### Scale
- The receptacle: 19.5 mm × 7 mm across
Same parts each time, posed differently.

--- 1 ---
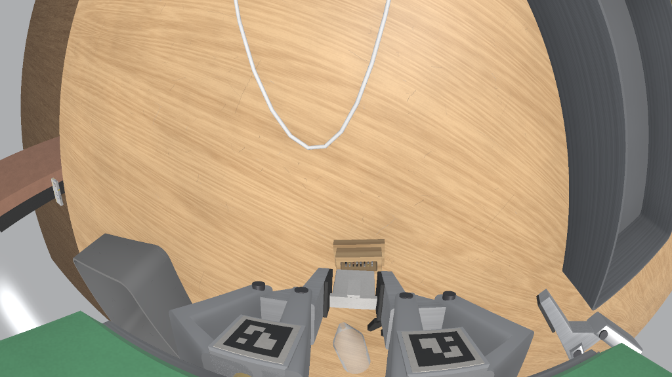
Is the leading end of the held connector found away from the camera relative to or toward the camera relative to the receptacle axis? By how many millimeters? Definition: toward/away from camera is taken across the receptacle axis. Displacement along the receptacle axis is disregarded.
Toward, 0.5 mm
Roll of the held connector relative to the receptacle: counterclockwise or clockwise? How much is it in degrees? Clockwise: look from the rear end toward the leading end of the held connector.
Clockwise, 5°
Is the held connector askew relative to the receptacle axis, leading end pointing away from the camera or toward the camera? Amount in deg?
Away, 4°
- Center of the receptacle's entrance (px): [358, 266]
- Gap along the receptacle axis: 7.3 mm

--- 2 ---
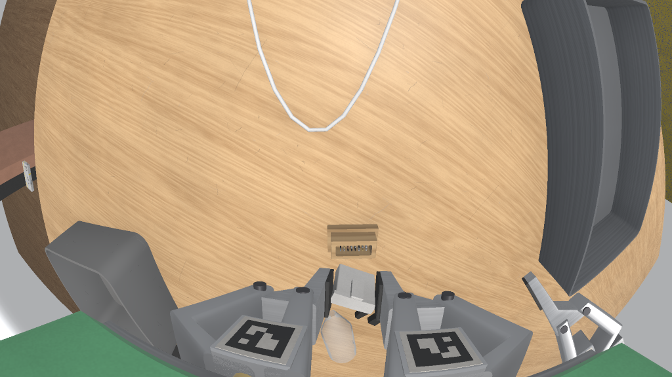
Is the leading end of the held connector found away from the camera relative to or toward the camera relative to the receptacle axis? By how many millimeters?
Away, 4.7 mm
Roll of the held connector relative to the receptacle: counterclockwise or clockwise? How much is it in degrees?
Clockwise, 21°
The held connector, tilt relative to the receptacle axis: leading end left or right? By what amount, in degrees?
Right, 6°
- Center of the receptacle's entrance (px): [353, 250]
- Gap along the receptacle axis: 12.8 mm

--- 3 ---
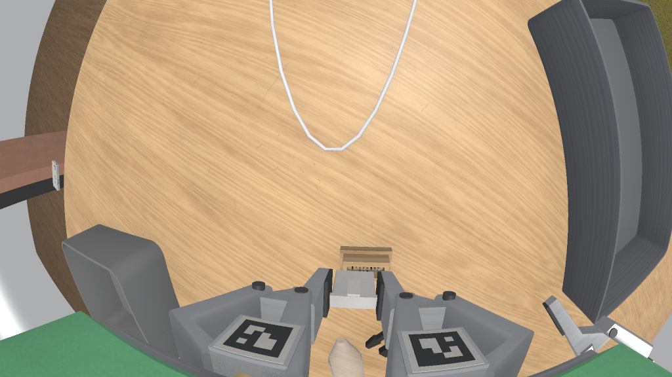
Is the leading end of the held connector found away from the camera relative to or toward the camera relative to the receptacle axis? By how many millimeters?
Toward, 0.4 mm
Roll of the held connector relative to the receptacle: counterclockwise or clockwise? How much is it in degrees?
Clockwise, 1°
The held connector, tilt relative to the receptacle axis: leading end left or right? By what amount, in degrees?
0°
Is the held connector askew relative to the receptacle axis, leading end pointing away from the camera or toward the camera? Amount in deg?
Toward, 2°
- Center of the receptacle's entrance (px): [365, 272]
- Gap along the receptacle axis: 3.9 mm

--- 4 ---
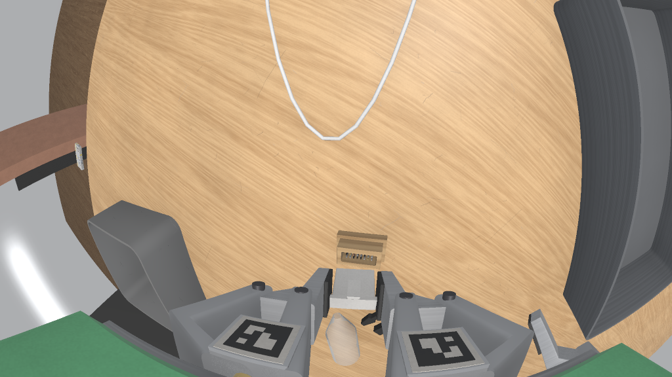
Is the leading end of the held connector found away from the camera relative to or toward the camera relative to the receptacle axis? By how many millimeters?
Toward, 0.1 mm
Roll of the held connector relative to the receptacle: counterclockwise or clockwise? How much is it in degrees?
0°
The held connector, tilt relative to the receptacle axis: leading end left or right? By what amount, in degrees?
Left, 7°
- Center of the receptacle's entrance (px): [358, 259]
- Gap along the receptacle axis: 12.1 mm

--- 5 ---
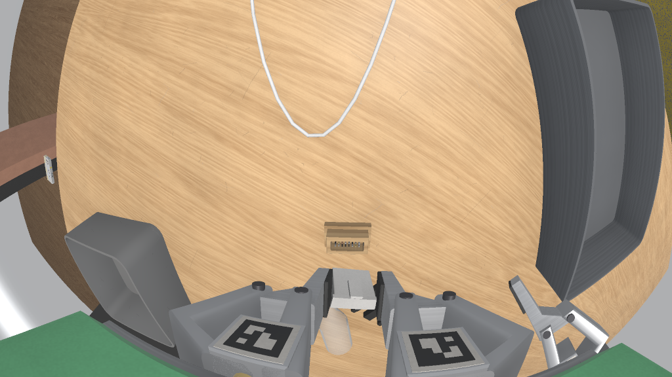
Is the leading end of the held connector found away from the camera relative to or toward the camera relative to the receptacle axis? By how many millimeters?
Toward, 0.1 mm
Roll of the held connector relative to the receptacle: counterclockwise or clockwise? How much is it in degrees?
Clockwise, 11°
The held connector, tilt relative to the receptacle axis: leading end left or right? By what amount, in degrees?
Left, 7°
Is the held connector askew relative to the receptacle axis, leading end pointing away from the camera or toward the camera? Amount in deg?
0°
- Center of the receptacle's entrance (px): [347, 246]
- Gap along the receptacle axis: 23.3 mm

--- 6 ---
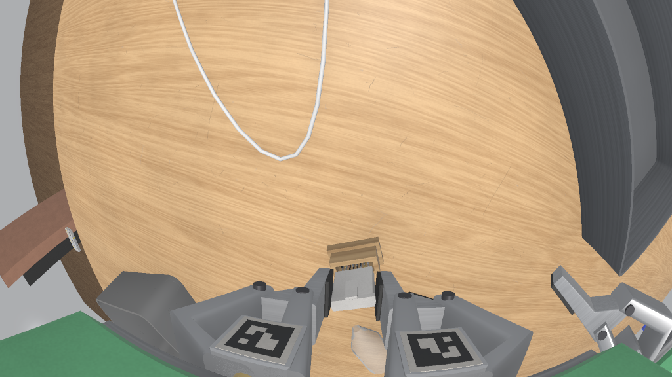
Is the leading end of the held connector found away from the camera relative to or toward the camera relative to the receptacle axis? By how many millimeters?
Toward, 0.1 mm
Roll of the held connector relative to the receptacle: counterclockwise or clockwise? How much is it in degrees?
0°
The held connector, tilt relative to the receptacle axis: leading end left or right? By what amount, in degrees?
0°
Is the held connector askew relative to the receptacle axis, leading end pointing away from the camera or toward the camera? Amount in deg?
0°
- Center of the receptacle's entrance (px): [354, 269]
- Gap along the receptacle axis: 3.2 mm

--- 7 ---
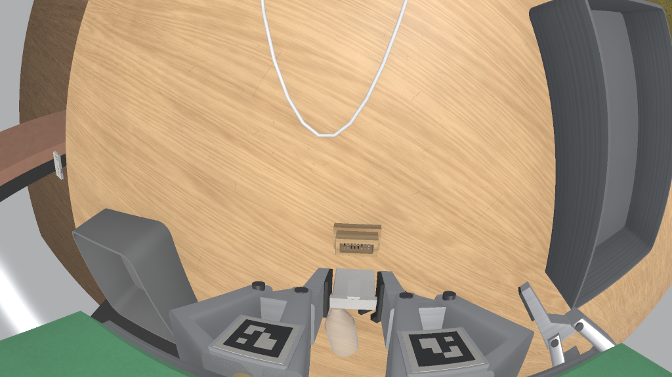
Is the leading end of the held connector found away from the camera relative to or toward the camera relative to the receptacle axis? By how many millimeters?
0.0 mm
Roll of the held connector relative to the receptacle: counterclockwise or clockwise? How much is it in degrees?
0°
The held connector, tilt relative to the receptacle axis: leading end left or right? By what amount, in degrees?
0°
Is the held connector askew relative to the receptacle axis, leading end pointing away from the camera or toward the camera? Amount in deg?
0°
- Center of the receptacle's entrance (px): [356, 248]
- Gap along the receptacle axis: 21.2 mm

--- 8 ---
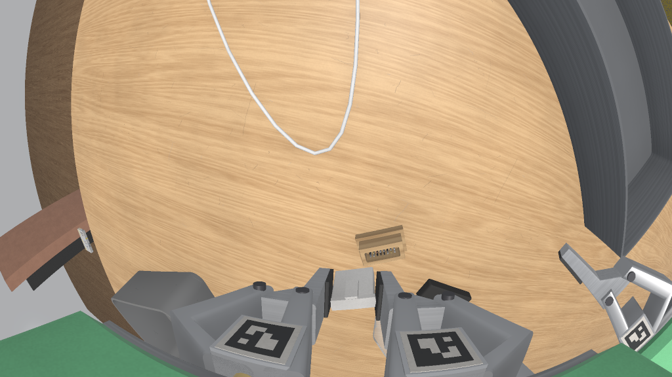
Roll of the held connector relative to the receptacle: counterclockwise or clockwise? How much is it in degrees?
Clockwise, 3°
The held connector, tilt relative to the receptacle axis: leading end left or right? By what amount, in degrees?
0°
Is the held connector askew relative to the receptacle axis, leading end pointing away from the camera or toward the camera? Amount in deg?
Toward, 1°
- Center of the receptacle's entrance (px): [382, 254]
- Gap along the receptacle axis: 16.1 mm
